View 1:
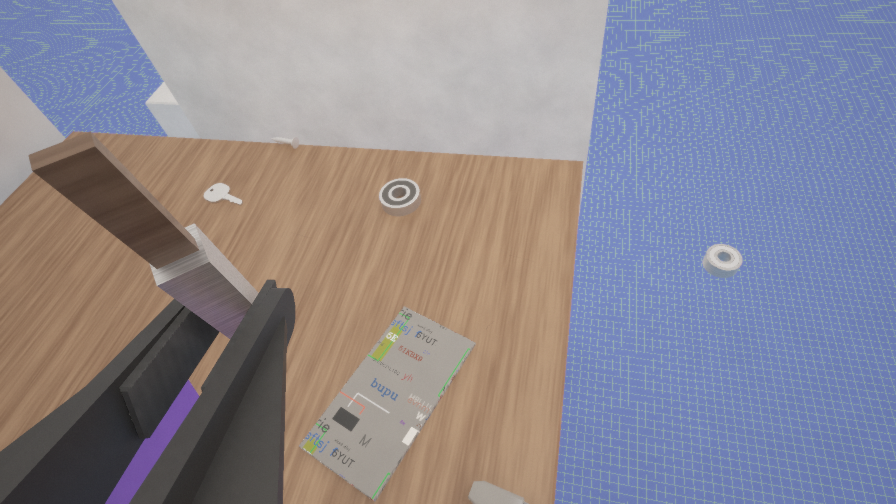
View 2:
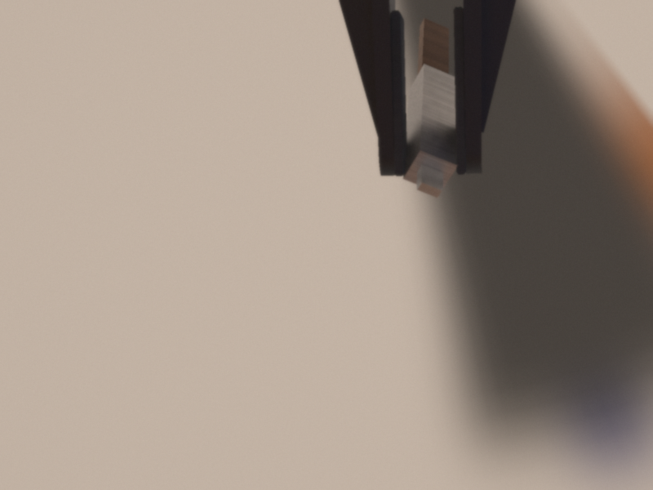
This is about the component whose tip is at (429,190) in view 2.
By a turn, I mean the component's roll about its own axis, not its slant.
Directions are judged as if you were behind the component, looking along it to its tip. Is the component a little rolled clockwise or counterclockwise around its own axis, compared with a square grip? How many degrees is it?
Counterclockwise, 29°
